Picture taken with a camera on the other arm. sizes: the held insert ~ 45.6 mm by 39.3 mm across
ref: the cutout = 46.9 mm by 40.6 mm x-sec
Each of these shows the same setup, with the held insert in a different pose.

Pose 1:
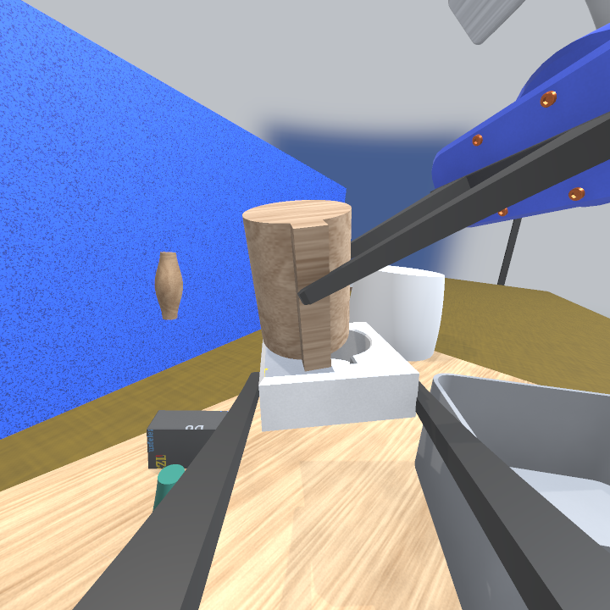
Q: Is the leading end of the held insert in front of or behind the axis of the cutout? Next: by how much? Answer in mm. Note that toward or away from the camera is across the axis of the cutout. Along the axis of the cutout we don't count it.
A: in front, 8.6 mm
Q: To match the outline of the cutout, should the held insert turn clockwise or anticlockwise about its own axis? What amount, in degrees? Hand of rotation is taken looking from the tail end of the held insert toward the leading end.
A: clockwise, 3°
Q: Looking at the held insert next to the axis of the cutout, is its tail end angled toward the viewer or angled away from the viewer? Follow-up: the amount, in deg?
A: toward, 15°
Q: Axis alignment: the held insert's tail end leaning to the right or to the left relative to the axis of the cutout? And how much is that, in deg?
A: left, 2°
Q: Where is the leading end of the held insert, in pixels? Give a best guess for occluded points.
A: [305, 331]
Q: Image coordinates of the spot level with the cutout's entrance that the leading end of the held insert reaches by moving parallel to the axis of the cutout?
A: [305, 346]

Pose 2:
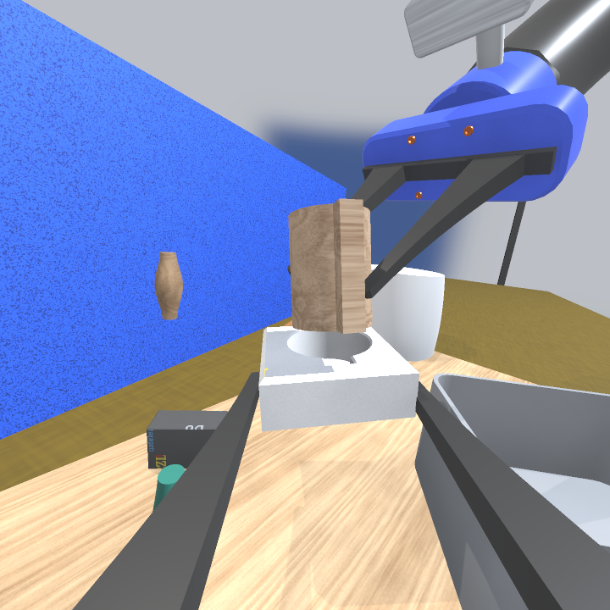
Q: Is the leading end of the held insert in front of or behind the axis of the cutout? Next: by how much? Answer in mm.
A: behind, 3.6 mm
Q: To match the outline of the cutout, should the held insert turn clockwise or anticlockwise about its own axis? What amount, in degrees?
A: clockwise, 9°
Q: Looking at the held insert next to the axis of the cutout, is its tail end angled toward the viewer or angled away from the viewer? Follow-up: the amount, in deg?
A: away, 11°
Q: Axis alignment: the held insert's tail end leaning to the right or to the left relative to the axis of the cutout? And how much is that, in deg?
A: left, 2°
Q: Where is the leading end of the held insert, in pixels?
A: [331, 325]
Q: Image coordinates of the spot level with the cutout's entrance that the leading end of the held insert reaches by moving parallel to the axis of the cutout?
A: [331, 336]

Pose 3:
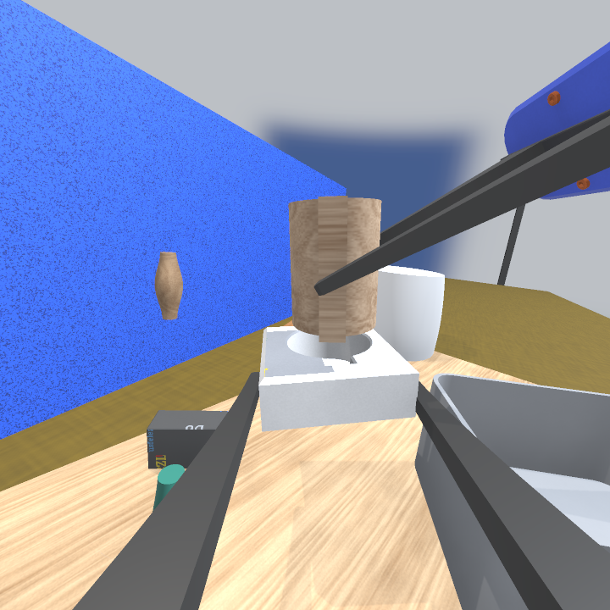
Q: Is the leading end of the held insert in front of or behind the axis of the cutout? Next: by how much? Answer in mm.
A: in front, 1.2 mm
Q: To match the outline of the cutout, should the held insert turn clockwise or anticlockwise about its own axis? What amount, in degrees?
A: anticlockwise, 13°
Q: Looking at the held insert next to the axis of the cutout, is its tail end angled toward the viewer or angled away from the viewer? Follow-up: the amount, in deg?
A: 0°
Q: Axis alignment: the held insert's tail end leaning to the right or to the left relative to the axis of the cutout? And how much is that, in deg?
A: 0°
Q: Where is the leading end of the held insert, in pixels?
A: [333, 321]
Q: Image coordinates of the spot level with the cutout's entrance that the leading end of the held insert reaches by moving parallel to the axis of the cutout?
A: [333, 340]

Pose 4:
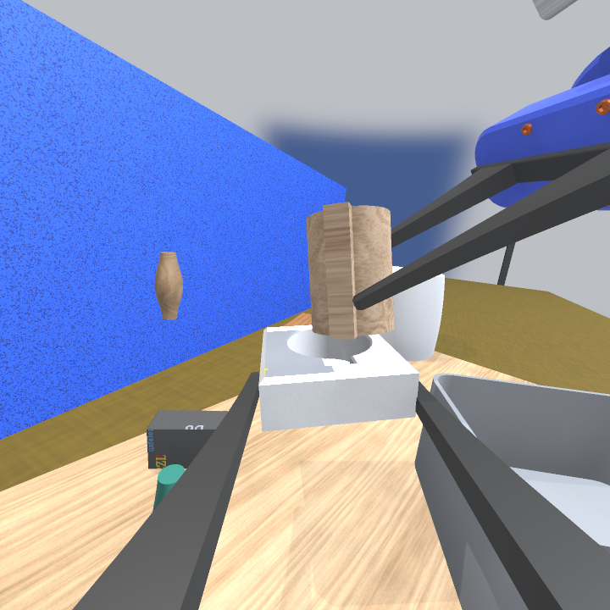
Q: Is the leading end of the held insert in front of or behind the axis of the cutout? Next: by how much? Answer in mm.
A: behind, 2.4 mm
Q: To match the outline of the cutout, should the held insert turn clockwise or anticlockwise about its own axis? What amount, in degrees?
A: anticlockwise, 25°
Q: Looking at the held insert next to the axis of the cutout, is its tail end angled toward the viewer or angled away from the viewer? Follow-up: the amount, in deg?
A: away, 10°
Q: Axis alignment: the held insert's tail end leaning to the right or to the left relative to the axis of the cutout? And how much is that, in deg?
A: left, 3°
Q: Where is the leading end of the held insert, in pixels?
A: [352, 328]
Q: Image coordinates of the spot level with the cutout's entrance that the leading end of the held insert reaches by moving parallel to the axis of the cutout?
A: [352, 338]

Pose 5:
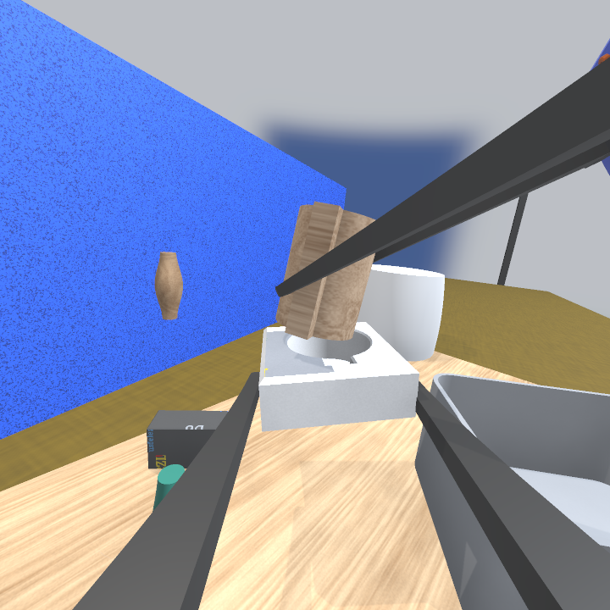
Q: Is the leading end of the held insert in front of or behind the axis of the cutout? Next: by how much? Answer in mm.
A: behind, 3.3 mm
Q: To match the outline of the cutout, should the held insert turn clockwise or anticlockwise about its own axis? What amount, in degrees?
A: anticlockwise, 26°
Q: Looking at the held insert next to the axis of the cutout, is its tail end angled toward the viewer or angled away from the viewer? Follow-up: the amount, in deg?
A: away, 5°
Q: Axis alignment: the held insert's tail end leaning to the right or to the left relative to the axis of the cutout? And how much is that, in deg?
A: right, 14°
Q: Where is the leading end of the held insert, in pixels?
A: [314, 325]
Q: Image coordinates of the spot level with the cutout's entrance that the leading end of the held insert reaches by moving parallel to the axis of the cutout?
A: [314, 337]

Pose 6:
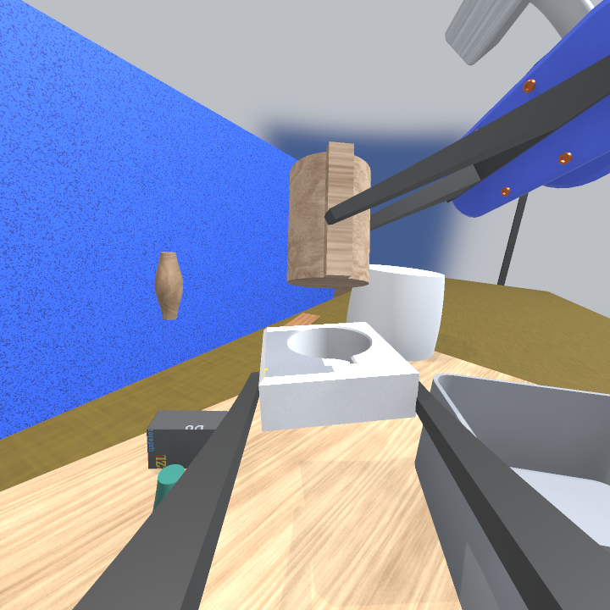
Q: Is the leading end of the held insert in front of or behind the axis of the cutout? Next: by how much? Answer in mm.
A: behind, 4.4 mm
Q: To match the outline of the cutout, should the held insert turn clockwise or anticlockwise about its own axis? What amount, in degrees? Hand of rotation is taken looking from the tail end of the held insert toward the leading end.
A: anticlockwise, 1°
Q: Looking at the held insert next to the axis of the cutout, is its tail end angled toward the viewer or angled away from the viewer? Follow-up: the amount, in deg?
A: away, 18°
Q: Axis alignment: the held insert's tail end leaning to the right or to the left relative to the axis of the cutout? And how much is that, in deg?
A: right, 1°
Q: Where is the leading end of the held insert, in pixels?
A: [327, 283]
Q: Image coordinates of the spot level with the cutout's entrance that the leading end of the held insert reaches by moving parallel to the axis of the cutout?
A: [327, 336]

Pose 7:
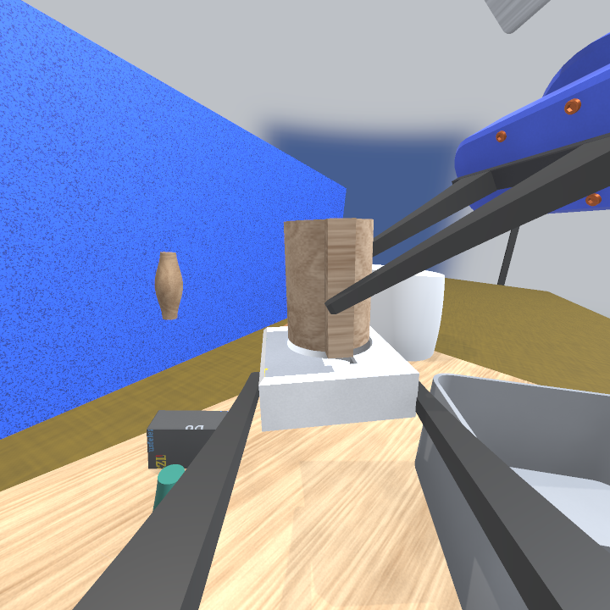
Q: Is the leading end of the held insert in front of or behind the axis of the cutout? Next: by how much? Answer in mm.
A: 0.0 mm
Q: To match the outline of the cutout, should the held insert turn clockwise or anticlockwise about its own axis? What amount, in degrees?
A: 0°
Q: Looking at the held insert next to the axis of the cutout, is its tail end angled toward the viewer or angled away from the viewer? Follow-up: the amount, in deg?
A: 0°
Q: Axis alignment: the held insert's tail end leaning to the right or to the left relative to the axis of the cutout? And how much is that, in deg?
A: 0°
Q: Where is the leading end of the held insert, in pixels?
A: [328, 335]
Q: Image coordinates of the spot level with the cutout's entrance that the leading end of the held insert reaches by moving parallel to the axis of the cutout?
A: [328, 339]

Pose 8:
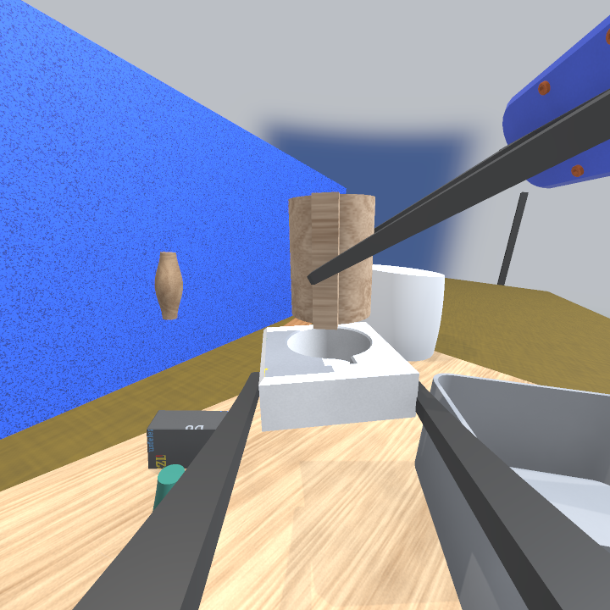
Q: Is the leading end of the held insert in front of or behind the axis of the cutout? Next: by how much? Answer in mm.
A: behind, 7.4 mm
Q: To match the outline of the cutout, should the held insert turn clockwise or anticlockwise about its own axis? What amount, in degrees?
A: anticlockwise, 17°
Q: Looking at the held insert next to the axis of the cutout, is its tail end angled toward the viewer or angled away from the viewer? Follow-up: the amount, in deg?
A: 0°
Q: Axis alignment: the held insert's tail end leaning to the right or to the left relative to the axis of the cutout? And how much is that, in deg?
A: 0°
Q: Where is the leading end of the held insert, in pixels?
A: [330, 311]
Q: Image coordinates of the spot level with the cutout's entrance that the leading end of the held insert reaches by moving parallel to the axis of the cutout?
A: [330, 334]
